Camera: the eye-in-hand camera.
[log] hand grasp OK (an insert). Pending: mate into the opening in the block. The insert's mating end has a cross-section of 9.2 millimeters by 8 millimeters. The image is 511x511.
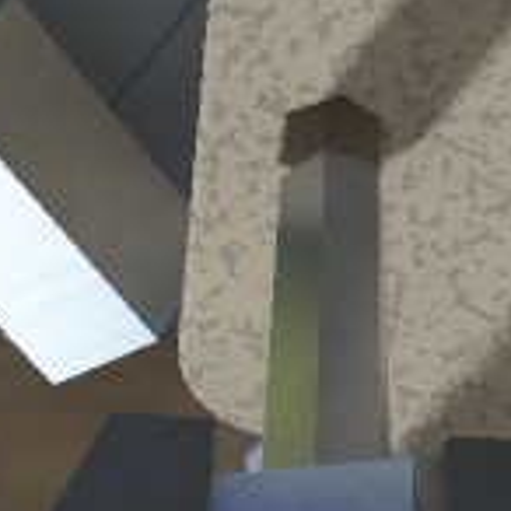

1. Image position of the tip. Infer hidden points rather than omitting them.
[333, 195]

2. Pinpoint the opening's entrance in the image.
[334, 143]

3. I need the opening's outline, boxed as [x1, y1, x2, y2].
[282, 99, 388, 186]

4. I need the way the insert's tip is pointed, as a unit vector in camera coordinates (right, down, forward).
[0.06, -0.54, 0.84]

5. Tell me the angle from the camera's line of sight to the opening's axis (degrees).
38°

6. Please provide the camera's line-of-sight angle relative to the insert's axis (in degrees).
36°

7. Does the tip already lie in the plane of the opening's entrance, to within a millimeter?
no

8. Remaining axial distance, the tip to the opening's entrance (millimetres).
3.6 mm

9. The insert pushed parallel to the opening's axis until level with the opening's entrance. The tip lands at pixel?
[334, 167]

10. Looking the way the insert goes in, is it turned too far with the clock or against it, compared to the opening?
Against it

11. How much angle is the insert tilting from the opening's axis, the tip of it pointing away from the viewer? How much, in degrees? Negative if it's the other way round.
3

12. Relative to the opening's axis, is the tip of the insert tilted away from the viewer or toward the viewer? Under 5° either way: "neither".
neither

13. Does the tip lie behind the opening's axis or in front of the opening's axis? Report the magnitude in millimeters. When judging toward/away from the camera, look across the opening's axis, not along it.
behind, 2.6 mm

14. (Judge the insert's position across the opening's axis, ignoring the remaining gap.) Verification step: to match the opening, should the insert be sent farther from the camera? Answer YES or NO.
NO

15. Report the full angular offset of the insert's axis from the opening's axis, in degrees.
3°
